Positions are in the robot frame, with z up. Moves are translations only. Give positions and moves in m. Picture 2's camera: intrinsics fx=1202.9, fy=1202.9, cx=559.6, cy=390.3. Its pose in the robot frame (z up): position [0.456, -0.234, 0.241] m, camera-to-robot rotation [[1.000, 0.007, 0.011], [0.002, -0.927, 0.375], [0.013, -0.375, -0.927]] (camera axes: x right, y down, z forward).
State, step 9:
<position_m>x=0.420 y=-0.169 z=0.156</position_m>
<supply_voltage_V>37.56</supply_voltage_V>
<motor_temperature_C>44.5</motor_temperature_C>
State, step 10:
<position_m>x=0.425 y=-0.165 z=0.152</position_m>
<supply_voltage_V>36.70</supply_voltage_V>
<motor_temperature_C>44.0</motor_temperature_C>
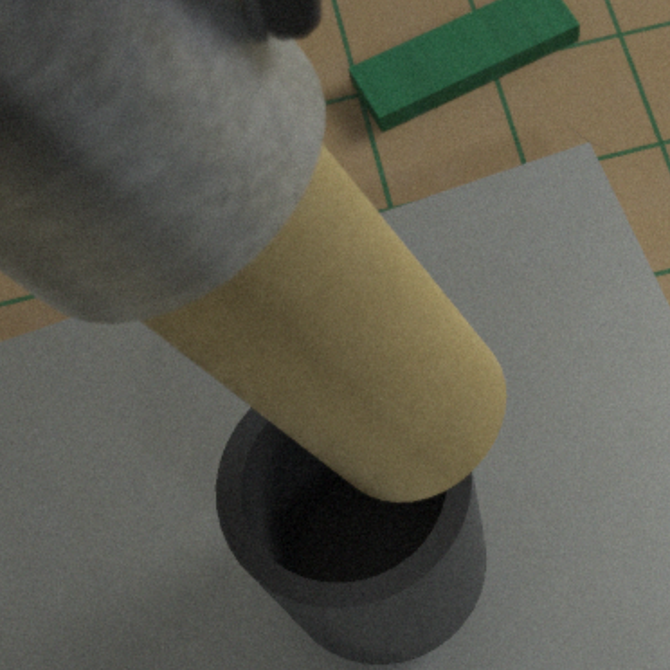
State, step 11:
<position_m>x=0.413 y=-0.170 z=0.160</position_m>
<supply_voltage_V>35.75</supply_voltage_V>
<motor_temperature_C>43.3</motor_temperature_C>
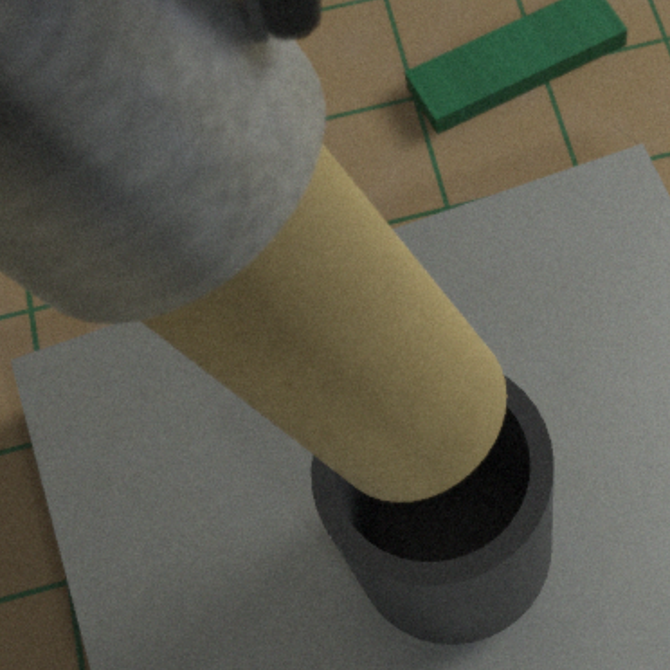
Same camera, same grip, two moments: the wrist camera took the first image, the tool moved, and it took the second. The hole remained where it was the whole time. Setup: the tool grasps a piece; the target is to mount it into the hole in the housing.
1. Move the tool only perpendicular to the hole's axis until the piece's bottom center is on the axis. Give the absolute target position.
x=0.413 y=-0.170 z=0.160
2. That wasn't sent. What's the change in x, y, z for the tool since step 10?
x=-0.012 y=-0.005 z=0.008
